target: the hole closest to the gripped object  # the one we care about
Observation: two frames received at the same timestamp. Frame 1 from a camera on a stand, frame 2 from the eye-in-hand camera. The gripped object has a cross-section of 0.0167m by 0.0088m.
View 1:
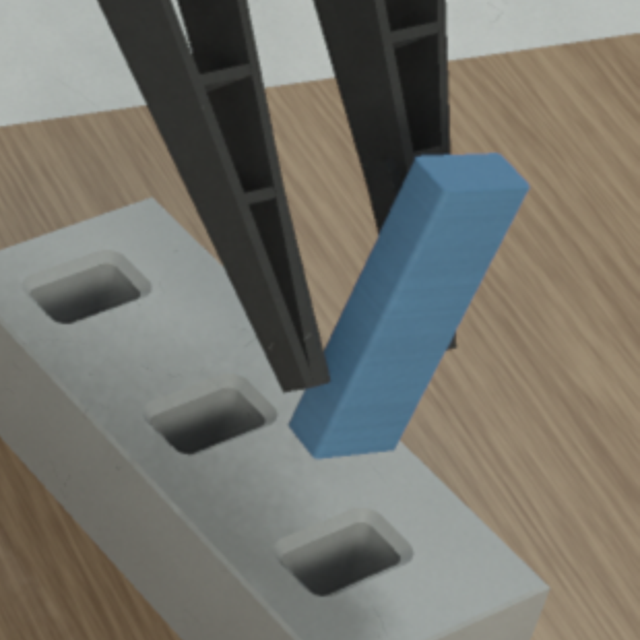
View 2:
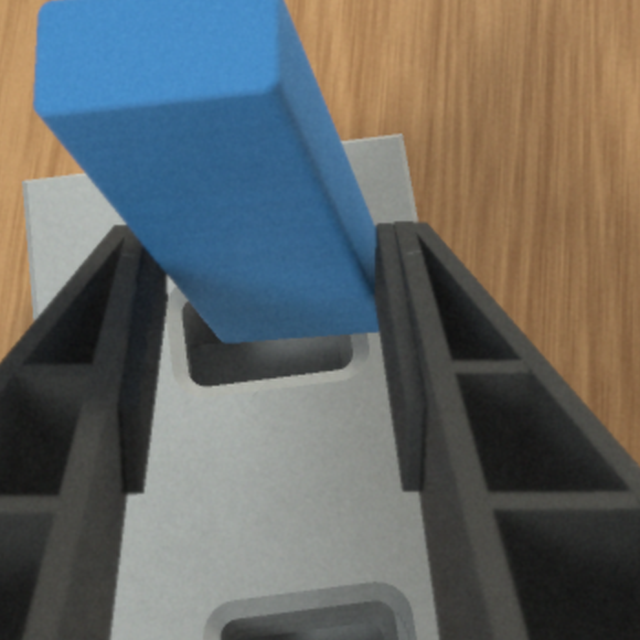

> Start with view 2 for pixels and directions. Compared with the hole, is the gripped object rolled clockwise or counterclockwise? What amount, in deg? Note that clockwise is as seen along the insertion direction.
7 degrees clockwise

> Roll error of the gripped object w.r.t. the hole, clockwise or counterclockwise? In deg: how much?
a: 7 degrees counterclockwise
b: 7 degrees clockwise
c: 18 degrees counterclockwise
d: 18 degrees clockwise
b

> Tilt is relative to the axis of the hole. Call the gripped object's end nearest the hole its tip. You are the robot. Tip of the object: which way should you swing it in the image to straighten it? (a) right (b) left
b

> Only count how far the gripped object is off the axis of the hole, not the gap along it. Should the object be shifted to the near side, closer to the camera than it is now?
No

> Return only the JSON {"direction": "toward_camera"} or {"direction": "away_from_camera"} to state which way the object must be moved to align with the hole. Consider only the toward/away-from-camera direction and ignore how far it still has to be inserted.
{"direction": "away_from_camera"}

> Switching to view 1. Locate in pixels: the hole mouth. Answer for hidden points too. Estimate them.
(343, 551)

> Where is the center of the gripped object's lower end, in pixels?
(341, 437)

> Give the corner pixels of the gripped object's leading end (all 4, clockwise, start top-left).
(284, 423), (367, 415), (397, 451), (313, 460)

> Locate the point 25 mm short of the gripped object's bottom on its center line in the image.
(403, 313)

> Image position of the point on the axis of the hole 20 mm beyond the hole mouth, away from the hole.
(370, 463)

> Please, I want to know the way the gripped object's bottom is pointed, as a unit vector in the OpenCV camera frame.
[-0.27, 0.73, 0.63]

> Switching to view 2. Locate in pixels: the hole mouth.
(266, 328)

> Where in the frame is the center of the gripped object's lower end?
(302, 295)

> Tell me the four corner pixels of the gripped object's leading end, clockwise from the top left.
(218, 259), (386, 245), (389, 332), (218, 344)

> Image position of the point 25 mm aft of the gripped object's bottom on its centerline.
(243, 196)

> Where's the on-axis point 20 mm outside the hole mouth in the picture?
(265, 265)

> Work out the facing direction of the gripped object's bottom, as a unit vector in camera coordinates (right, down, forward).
[0.22, 0.33, 0.92]

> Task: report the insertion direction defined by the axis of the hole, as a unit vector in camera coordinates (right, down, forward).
[0.02, 0.35, 0.94]

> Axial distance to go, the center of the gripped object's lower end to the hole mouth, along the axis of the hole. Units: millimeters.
23.0 mm

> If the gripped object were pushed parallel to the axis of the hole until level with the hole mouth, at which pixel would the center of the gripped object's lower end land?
(298, 364)

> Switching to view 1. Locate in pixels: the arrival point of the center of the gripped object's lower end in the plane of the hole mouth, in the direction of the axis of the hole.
(311, 539)

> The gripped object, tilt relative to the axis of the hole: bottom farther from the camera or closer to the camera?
Closer

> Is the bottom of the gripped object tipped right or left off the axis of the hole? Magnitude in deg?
9 degrees left

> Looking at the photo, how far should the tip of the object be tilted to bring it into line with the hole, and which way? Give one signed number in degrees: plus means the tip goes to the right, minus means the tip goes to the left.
9°
